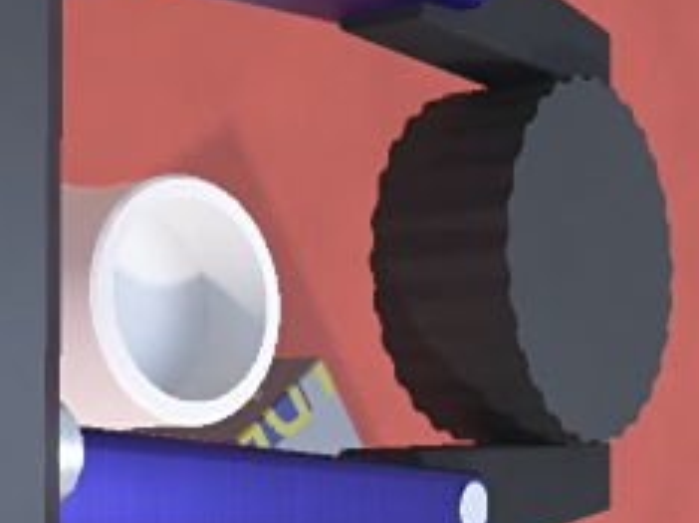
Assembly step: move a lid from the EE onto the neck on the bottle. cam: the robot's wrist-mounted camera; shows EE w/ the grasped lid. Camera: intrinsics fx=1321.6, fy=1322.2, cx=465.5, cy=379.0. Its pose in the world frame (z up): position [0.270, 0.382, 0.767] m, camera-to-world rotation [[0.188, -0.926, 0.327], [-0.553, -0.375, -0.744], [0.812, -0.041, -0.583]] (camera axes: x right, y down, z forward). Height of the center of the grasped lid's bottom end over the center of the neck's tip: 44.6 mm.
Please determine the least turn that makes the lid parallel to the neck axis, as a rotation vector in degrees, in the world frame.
[-4, 0, 0]
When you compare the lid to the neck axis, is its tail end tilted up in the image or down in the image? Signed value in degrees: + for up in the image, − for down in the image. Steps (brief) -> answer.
Leading end at [472, 269]
10 mm back along its center line: [551, 264]
If it were straight, that would be at [548, 260]
The difference has a component of 3.7 px down in the image
At about 9.42 px/mm, that's 3.7 / 9.42 = 0.4 mm
Its tail end leans asin(0.4 / 10) = 2° that way, so its leading end points up in the image
So: -2
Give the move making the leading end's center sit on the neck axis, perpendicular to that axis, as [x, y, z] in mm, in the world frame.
[0.1, -0.2, 0.0]
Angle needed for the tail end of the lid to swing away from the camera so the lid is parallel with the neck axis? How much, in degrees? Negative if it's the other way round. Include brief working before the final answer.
If it were straight, the lid would be seen about 55° from end-on
It's seen about 58° from end-on
Its tail end leans 58 - 55 = 3° away from the camera, so its leading end points towards the camera
So: -3
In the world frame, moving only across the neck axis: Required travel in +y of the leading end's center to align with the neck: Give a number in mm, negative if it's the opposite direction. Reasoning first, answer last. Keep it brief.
Move down in the image ≈ 0.0 mm, along [-0.87, -0.49, 0.00]
Move away from the camera ≈ 0.3 mm, along [0.49, -0.87, 0.00]
y: 0.0 × -0.49 + 0.3 × -0.87 = -0.3 mm
So: -0.3
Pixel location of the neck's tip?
[195, 299]
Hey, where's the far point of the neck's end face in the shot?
[278, 290]
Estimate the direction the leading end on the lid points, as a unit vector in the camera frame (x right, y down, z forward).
[-0.85, 0.01, 0.53]
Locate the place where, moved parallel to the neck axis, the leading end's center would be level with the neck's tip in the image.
[193, 299]
